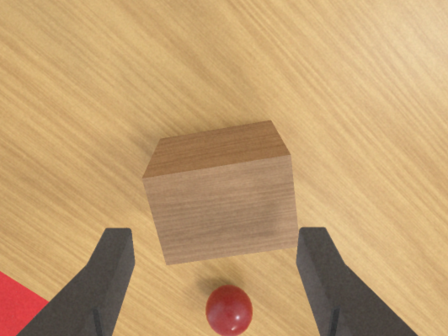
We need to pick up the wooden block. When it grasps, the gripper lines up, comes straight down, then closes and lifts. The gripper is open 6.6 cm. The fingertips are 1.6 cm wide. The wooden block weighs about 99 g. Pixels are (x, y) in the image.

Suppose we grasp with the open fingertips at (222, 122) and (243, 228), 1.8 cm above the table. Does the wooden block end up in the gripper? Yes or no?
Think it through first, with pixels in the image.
Way in: clear.
The fingers overlap it by 3.5 cm from their tips.
Width at the pads: 4.7 cm
Once gripped, the pads press on it head-on.
Weight: about 99 g
Center of mass: (222, 187), 0.6 cm horizontally from the middle of where it's gripped
The pads can hold that.
Answer: Yes
